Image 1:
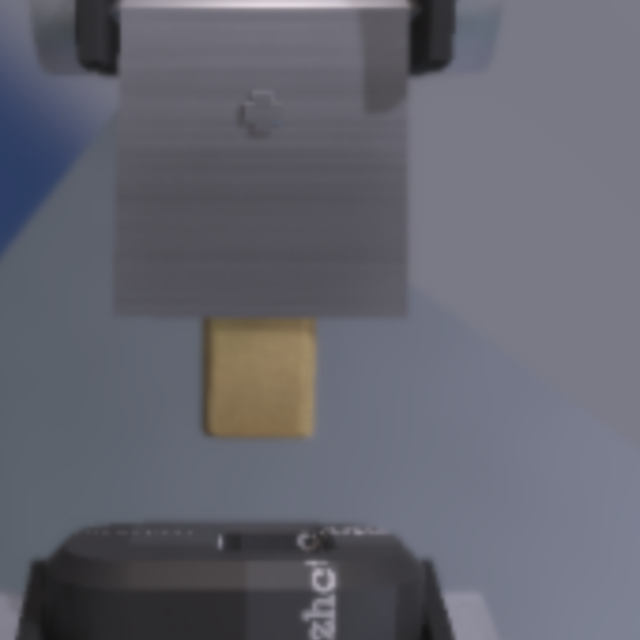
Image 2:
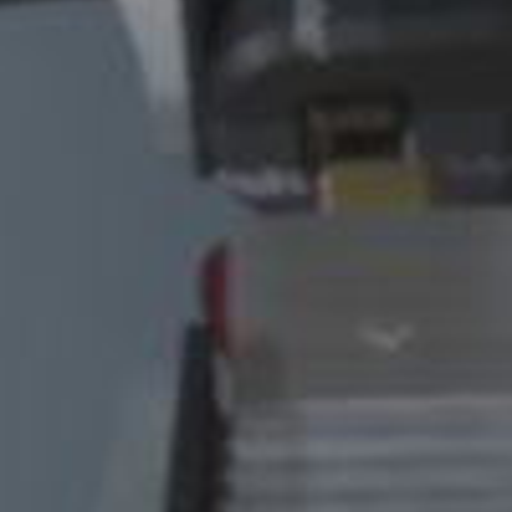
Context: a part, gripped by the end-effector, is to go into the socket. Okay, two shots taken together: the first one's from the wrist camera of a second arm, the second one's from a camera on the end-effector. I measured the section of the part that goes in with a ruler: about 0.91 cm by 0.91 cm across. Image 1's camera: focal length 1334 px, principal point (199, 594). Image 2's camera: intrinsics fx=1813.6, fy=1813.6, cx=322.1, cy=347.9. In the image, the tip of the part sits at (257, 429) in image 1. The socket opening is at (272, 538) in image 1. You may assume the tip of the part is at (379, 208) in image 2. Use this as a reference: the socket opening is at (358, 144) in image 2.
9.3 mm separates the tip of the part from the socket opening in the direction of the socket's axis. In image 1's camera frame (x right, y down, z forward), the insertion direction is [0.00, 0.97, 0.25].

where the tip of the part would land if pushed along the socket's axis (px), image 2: (375, 146)
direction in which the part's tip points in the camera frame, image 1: [0.00, 0.96, 0.28]
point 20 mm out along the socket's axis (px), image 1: (275, 297)
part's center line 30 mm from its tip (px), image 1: (263, 43)
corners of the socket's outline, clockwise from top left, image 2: (298, 99), (412, 91), (416, 187), (306, 194)
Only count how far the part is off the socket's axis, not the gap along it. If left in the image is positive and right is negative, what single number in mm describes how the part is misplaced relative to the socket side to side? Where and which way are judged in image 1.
+1.4 mm
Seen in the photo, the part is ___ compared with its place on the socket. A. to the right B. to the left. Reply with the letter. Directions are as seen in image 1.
B
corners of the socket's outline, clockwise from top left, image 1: (216, 527), (323, 527), (333, 550), (217, 550)
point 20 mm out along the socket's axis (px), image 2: (365, 284)
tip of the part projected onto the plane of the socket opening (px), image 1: (256, 537)
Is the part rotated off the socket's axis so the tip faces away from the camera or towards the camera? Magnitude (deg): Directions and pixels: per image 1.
away, 2 deg
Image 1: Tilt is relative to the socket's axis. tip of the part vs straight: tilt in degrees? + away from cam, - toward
+2°
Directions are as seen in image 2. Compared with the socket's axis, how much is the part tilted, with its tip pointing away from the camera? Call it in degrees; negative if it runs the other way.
2
